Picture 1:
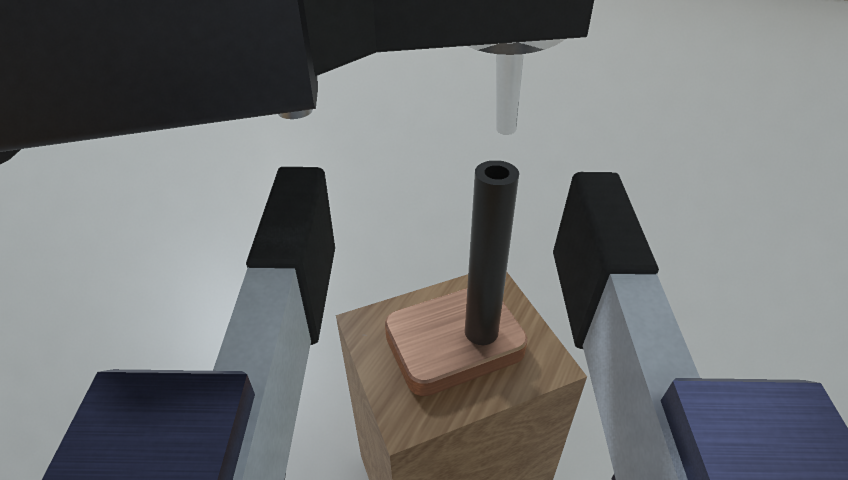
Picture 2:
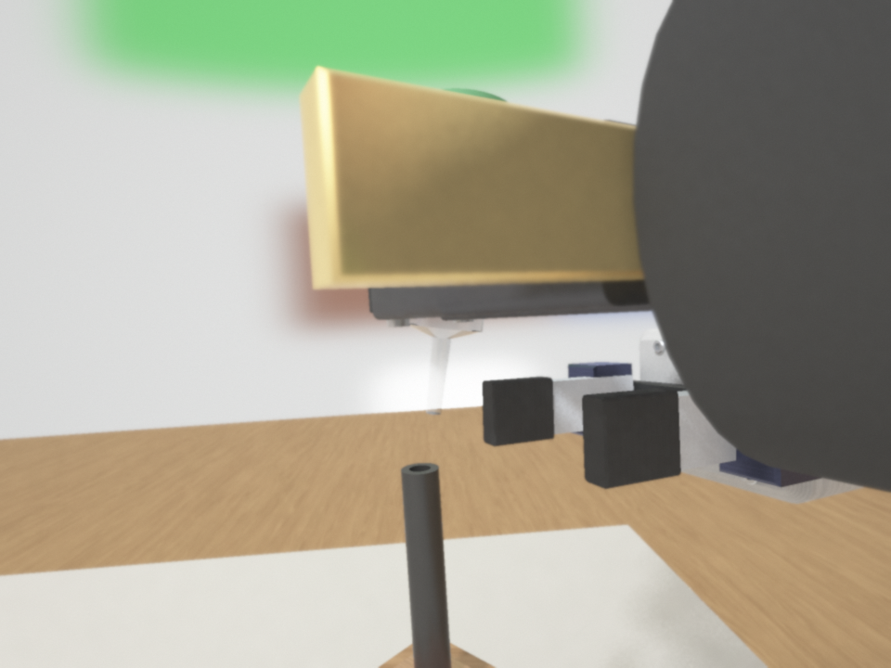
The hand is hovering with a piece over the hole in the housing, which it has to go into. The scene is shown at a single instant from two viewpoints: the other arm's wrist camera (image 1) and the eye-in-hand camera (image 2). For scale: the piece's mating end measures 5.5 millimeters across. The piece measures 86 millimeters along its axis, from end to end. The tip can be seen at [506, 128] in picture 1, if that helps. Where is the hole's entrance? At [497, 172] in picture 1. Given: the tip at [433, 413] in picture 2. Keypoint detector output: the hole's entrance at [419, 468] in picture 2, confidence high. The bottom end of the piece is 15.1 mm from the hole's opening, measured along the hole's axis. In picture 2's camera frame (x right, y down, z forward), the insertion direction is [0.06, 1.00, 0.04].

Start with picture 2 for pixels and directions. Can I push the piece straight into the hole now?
Not yet. Tilt the piece's tail end 9.8° left, pivoting on its tip. Move the piece 0.49 cm left and 0.22 cm to the near side. Then push it straight in.
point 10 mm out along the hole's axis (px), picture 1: [500, 136]
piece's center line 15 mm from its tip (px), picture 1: [509, 68]
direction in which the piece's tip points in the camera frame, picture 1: [0.08, 0.64, 0.77]
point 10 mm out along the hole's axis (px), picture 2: [417, 433]
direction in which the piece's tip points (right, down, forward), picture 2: [-0.11, 0.99, 0.04]
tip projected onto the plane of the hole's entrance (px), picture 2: [436, 464]
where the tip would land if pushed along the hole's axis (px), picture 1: [500, 184]

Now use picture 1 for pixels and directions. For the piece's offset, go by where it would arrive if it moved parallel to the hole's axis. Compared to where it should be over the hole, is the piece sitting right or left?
right

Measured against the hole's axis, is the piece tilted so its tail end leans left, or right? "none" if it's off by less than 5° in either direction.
none
